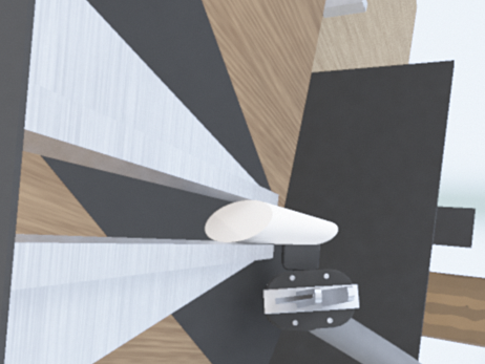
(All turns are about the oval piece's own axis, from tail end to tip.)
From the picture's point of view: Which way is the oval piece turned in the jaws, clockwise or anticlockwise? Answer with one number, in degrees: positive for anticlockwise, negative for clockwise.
19.6
